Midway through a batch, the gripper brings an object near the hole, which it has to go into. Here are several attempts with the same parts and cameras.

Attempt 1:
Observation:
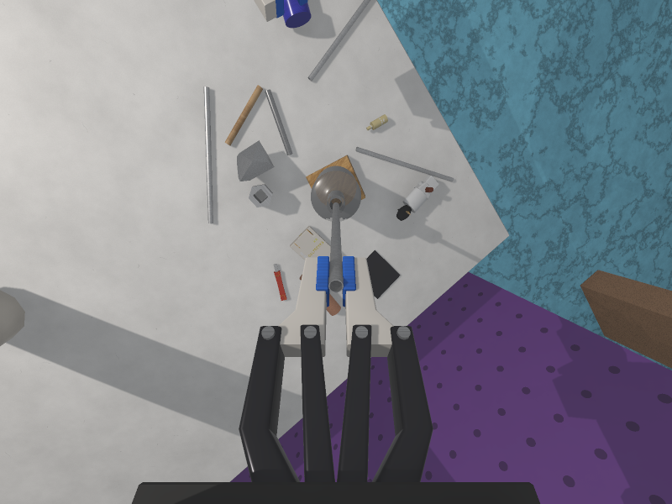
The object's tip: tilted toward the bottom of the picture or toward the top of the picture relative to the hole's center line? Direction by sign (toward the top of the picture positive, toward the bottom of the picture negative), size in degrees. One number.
0
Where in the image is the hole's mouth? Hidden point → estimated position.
[335, 204]
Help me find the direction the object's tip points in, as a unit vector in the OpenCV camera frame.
[0.00, -0.37, 0.93]

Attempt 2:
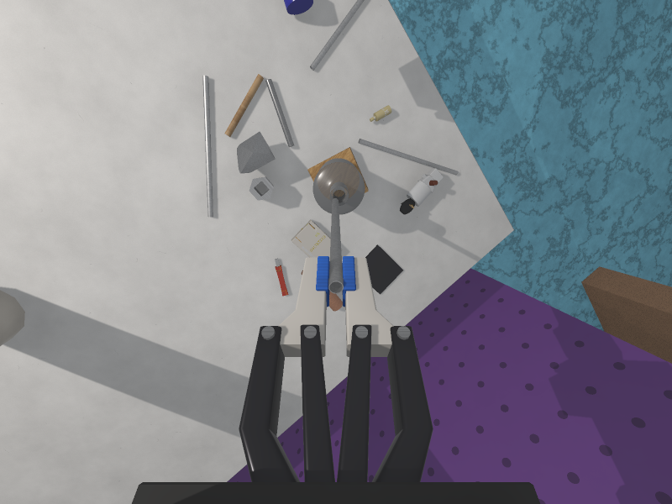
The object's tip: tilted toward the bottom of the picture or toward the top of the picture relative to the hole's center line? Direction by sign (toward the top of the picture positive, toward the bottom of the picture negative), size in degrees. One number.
1
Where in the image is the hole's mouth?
[339, 196]
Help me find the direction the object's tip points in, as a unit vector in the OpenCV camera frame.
[0.00, -0.40, 0.92]

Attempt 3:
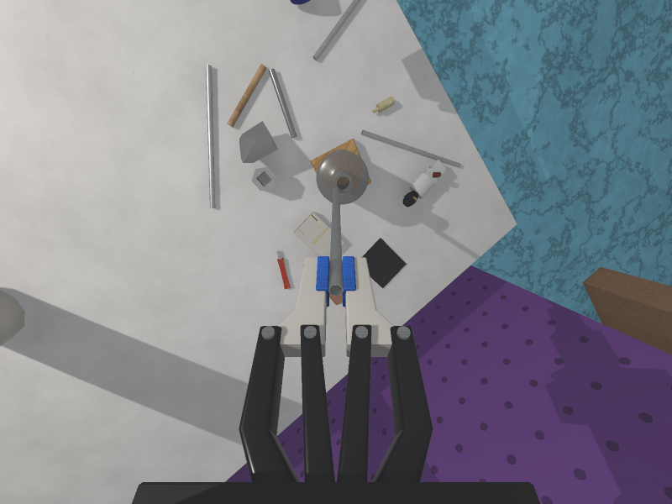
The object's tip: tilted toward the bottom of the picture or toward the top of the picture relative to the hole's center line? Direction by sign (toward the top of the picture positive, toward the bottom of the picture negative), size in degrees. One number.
6
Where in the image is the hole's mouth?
[343, 183]
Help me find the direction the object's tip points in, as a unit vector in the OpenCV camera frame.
[0.00, -0.47, 0.88]

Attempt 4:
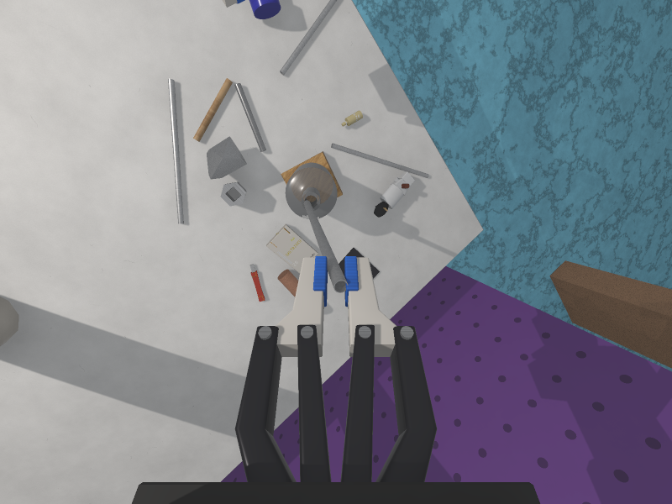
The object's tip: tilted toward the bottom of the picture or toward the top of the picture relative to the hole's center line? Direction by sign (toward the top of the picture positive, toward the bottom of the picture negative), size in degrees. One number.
1
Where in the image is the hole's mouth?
[310, 201]
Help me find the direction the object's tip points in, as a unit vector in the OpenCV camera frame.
[-0.19, -0.38, 0.90]

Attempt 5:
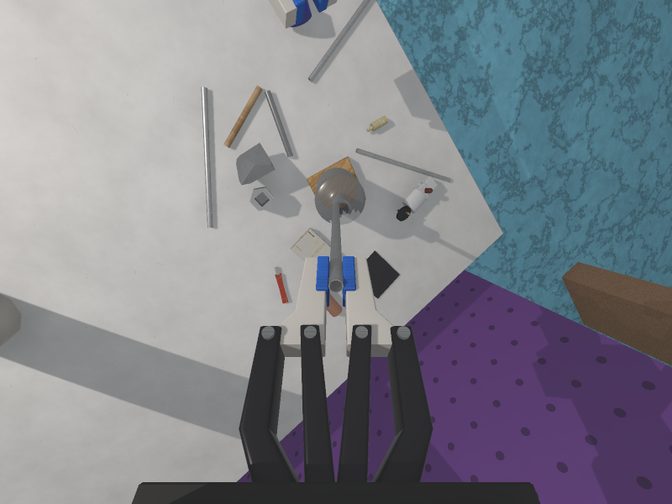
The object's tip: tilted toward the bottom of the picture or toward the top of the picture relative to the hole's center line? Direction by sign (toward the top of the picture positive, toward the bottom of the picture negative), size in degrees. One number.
-1
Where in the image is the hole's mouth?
[342, 208]
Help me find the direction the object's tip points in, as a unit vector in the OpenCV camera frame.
[0.00, -0.37, 0.93]
